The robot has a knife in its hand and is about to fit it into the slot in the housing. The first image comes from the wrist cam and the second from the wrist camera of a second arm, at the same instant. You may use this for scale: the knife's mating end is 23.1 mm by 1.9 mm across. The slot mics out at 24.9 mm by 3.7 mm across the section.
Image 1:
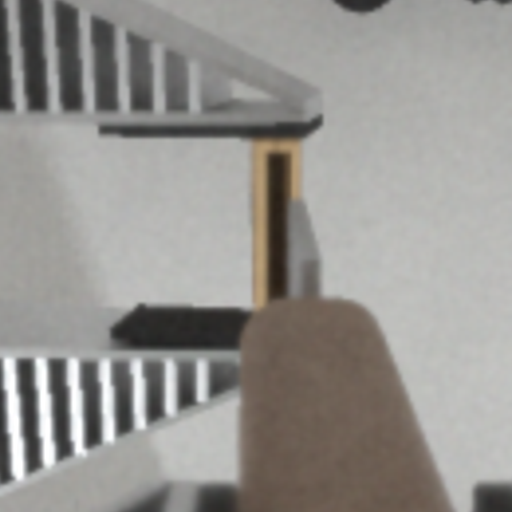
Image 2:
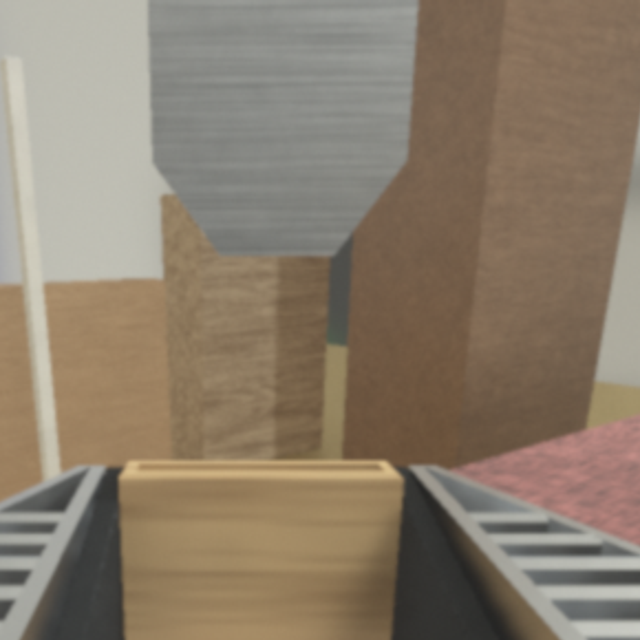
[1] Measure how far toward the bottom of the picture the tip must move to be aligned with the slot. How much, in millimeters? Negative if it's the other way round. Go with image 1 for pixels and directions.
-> -1.4
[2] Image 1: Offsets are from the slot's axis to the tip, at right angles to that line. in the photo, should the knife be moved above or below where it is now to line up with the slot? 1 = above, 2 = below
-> 1
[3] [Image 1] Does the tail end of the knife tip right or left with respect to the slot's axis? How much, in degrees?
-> Left, 1°
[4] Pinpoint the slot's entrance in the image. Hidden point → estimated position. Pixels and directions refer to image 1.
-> [278, 241]
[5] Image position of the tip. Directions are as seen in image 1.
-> [294, 281]
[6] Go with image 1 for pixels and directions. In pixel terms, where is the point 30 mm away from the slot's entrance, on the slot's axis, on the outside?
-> [288, 287]
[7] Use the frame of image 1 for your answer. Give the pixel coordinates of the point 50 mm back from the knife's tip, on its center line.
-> [312, 389]
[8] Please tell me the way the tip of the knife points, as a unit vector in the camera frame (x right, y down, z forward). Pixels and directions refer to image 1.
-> [-0.02, -0.42, 0.91]
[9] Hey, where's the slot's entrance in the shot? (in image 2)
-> [259, 467]
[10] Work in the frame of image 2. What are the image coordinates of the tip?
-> [277, 255]
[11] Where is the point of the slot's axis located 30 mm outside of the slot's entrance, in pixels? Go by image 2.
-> [265, 139]
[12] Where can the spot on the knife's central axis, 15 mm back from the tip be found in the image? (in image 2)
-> [280, 75]
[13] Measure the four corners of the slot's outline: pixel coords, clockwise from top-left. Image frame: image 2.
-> [138, 463], [377, 463], [385, 471], [135, 471]
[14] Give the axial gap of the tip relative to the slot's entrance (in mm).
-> 20.3 mm
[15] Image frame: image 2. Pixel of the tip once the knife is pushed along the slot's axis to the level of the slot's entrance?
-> [272, 464]
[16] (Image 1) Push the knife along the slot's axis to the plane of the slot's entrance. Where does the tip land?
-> [286, 251]
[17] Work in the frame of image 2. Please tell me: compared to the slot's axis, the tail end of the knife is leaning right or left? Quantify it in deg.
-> 0°
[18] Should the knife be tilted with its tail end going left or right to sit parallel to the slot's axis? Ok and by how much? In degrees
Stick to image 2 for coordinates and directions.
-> 0°
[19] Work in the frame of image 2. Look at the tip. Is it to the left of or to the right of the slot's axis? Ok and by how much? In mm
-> Right, 1.3 mm
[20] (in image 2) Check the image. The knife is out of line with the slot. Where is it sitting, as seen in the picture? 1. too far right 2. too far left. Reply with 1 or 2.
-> 1
